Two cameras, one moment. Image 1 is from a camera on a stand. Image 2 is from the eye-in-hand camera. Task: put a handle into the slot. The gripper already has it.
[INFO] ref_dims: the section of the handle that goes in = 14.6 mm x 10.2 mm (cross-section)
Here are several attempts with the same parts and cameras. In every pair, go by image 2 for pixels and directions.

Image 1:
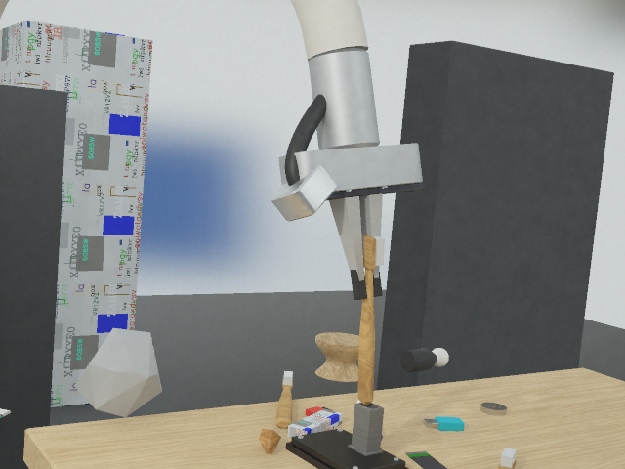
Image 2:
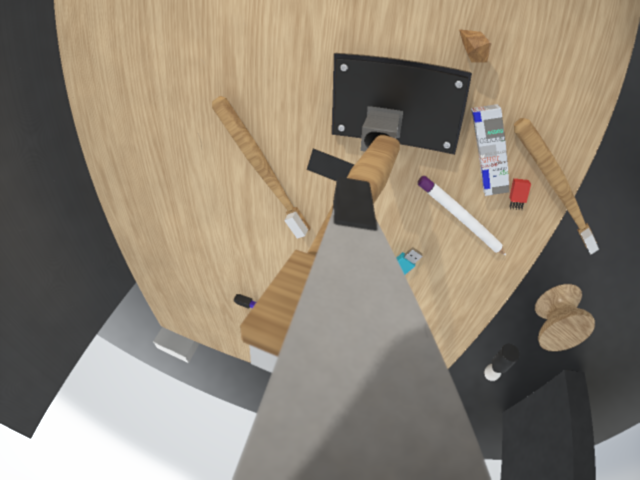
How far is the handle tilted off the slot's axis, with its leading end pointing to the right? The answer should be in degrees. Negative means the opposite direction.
+5
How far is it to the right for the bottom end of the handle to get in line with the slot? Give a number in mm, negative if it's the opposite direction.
-5
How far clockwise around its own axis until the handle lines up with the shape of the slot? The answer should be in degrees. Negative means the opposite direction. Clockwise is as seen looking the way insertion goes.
-5
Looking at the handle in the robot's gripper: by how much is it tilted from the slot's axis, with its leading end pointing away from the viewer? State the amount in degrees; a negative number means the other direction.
+8
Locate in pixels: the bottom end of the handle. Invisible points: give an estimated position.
(387, 143)
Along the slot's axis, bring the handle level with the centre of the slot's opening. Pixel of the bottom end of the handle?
(388, 143)

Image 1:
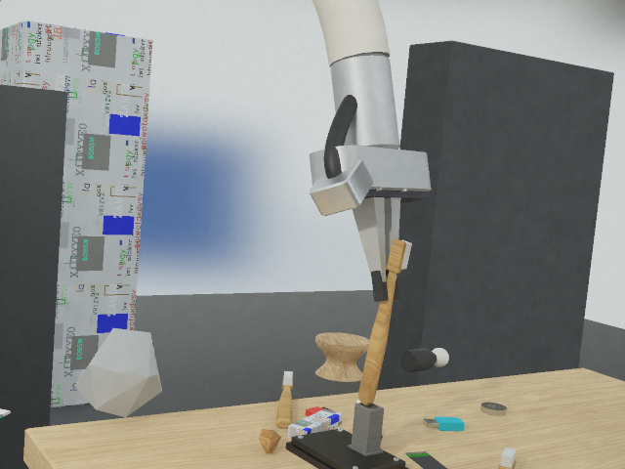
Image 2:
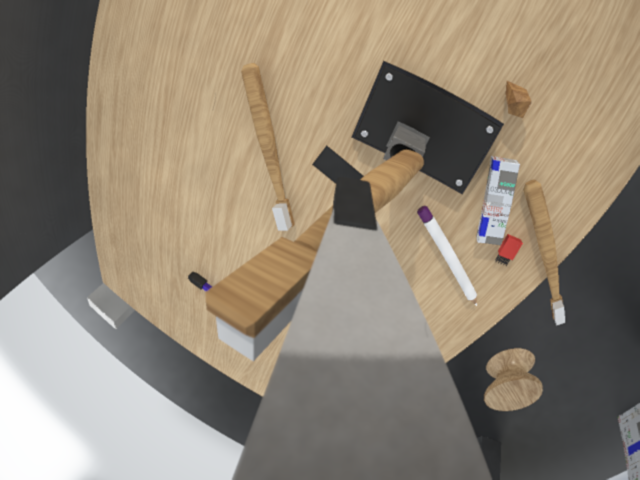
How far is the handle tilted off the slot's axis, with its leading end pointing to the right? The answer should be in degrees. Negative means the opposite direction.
+10
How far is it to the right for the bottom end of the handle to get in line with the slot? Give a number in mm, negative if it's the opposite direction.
-5
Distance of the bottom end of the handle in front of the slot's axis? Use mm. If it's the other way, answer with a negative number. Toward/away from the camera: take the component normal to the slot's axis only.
0
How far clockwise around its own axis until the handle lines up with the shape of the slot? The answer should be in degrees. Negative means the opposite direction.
+12
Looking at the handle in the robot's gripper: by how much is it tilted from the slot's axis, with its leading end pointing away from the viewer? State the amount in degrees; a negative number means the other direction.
+3
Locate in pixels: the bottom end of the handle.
(412, 159)
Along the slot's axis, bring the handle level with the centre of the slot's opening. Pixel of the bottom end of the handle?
(412, 158)

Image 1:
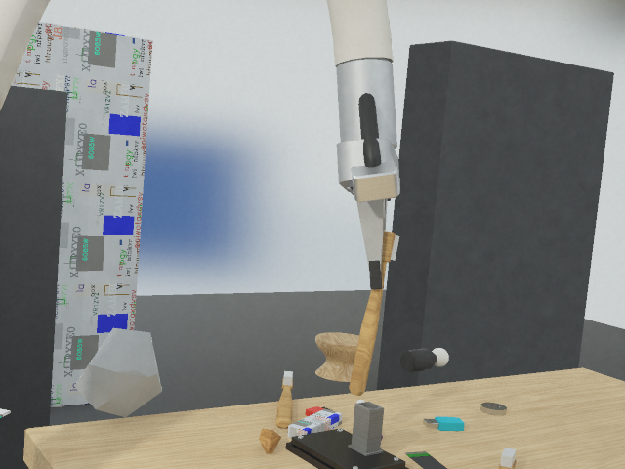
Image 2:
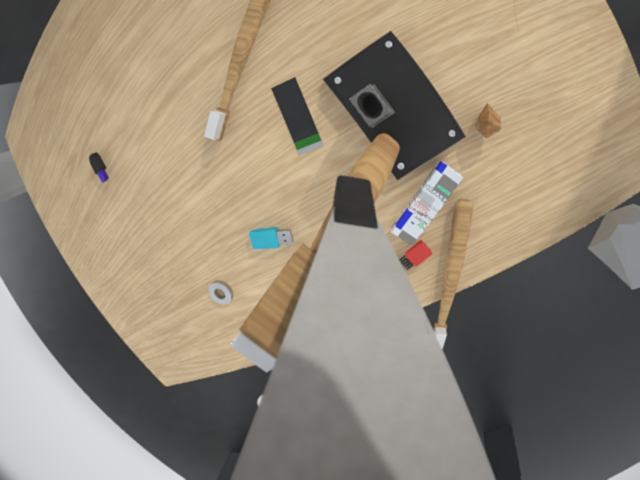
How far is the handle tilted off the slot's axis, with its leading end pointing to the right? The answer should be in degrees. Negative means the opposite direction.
+7
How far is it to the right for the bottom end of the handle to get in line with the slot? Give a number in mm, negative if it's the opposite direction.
-11
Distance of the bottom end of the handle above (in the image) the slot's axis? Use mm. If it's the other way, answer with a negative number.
-21
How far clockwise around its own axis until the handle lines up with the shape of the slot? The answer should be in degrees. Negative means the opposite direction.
+15
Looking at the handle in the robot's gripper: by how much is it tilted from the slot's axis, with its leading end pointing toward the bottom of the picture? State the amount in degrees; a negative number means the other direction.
-7
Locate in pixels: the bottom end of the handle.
(387, 143)
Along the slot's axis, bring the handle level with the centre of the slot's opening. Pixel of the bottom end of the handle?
(387, 143)

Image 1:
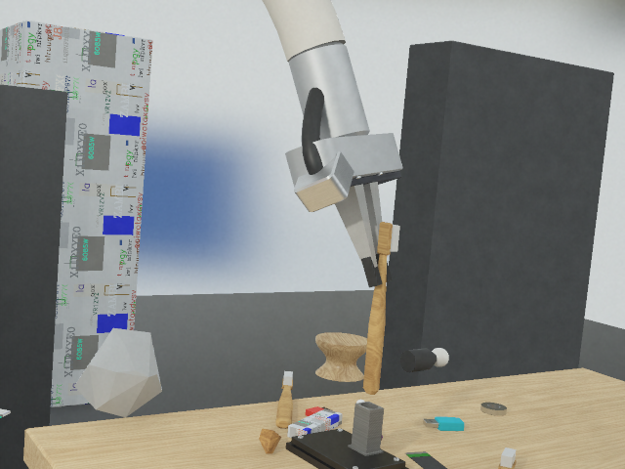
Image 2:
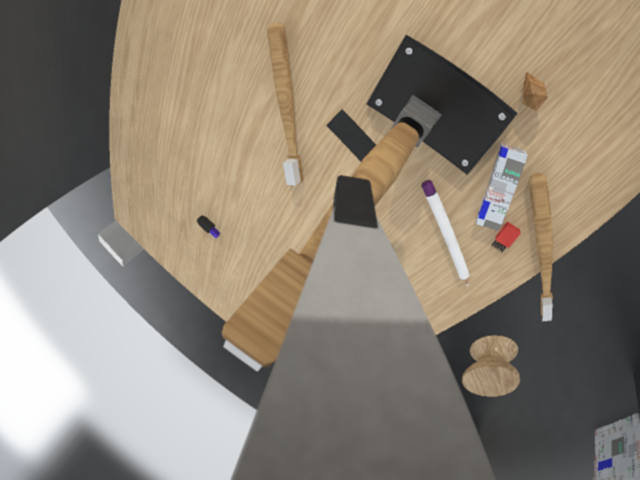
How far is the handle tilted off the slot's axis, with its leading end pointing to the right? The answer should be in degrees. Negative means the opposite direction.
0
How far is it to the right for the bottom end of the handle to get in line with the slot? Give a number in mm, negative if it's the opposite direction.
0
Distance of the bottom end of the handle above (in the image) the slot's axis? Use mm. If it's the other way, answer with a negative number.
+1
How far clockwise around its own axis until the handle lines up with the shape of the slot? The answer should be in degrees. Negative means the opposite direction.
0
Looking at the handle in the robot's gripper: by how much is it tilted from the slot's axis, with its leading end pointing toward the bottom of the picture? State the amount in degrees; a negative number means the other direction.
0
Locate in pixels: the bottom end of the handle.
(407, 132)
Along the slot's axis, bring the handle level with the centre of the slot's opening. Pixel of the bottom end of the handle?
(410, 127)

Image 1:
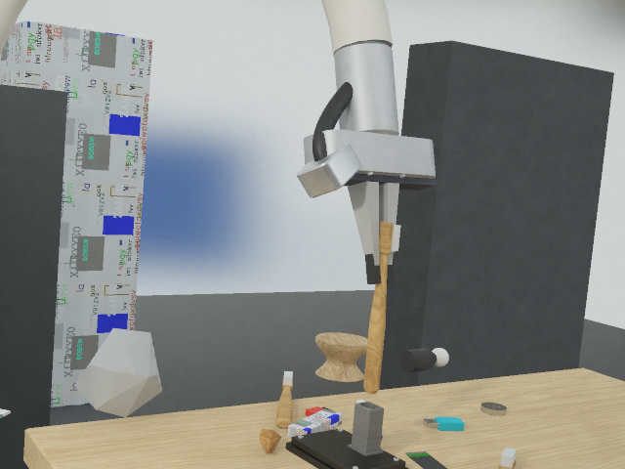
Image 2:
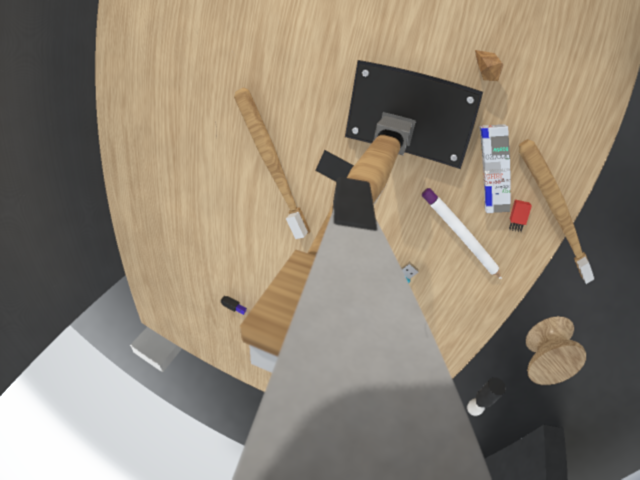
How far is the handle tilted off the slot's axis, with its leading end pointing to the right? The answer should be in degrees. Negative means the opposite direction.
0
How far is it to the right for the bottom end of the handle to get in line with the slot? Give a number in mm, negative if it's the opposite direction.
0
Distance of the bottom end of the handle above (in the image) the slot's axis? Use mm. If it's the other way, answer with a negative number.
0
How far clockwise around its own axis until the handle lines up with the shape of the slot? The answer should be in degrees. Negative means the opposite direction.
0
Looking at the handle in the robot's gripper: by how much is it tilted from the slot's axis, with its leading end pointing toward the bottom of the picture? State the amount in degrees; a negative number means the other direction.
0
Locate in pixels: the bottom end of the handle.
(387, 143)
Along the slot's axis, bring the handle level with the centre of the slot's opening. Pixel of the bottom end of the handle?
(390, 139)

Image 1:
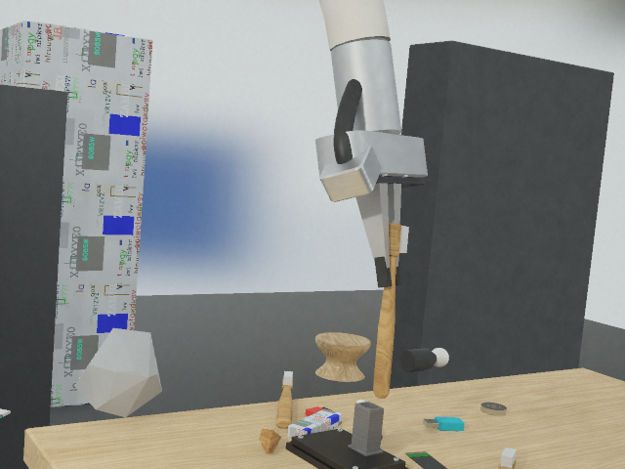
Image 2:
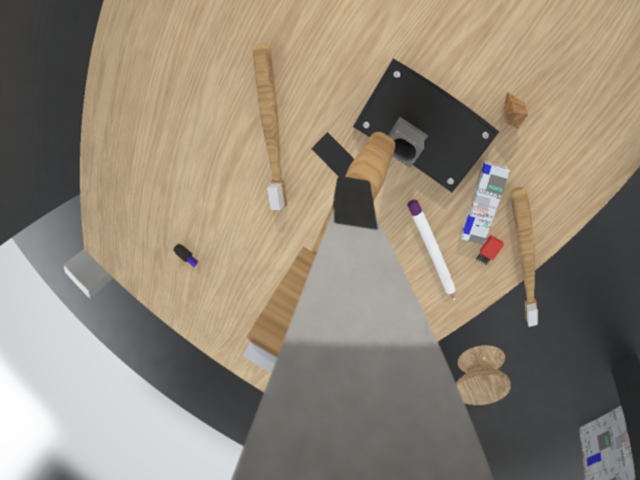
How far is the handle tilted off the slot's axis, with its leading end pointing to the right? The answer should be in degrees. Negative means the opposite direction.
-1
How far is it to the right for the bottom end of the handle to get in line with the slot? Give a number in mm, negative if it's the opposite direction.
+11
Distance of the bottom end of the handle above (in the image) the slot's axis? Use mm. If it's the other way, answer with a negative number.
+6
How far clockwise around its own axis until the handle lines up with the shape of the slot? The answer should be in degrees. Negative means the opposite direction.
0
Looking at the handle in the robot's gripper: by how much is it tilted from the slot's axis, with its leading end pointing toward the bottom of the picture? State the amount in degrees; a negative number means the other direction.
0
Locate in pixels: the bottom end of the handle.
(383, 141)
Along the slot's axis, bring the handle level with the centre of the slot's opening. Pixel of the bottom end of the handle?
(385, 137)
